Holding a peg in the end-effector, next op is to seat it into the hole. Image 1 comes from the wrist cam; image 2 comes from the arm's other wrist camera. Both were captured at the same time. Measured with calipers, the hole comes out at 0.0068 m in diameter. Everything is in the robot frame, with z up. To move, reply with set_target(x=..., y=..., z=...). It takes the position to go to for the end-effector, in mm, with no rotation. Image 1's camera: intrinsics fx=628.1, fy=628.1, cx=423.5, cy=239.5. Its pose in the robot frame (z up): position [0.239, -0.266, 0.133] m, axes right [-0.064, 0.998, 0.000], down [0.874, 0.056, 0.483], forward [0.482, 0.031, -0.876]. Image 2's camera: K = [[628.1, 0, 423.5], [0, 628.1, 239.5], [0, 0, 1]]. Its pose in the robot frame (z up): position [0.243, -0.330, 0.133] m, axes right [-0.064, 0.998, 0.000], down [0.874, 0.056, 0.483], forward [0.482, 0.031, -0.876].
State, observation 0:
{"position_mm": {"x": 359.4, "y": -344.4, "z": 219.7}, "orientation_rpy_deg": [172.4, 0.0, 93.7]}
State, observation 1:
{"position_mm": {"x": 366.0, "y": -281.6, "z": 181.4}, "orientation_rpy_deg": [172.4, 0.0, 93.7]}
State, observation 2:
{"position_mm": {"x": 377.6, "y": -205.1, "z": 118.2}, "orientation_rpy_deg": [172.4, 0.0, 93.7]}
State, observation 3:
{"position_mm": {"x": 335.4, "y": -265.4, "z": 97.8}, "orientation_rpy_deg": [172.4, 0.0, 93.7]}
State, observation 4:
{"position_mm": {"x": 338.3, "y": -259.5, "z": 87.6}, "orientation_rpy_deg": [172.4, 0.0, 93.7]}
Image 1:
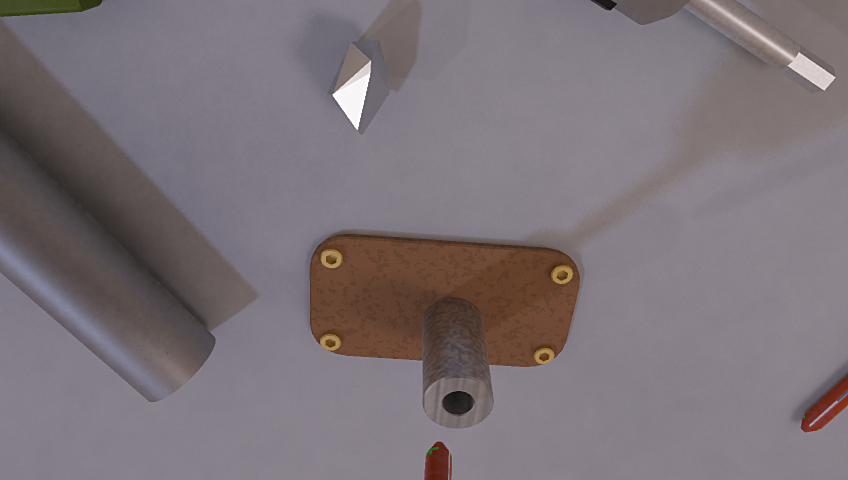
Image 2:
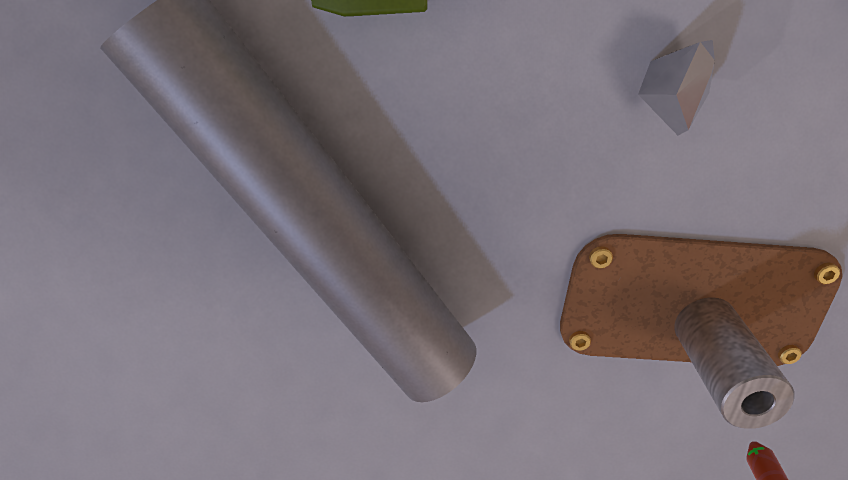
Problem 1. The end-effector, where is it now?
{"x": 338.3, "y": -259.5, "z": 87.6}

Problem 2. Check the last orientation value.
[172.4, 0.0, 93.7]

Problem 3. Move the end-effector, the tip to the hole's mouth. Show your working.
Now at {"x": 338.3, "y": -259.5, "z": 87.6}
Move by {"x": -3.2, "y": 4.0, "z": -8.6}
x: 338.3 - 3.2 = 335.1
y: -259.5 + 4.0 = -255.5
z: 87.6 - 8.6 = 79.0
Final answer: set_target(x=335.1, y=-255.5, z=79.0)

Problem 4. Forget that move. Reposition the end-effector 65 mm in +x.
set_target(x=403.3, y=-259.5, z=87.6)

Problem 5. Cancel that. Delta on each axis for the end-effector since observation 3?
{"x": 2.9, "y": 5.9, "z": -10.2}
